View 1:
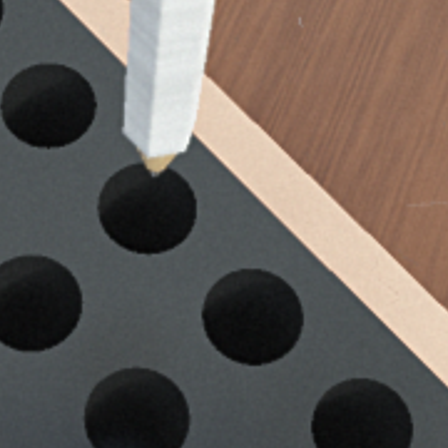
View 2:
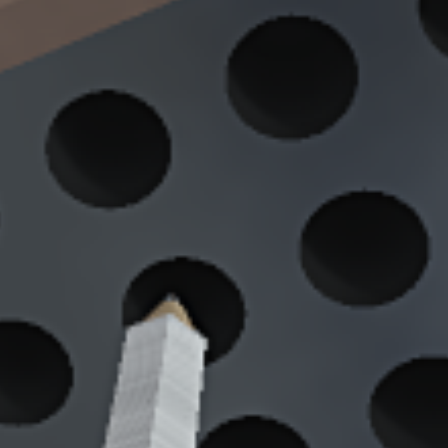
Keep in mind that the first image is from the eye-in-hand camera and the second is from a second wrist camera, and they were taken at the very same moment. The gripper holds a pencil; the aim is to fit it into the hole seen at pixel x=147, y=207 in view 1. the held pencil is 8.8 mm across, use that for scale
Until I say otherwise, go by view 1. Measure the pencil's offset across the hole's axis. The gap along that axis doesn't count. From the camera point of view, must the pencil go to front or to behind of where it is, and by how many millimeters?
To behind, 10.2 mm
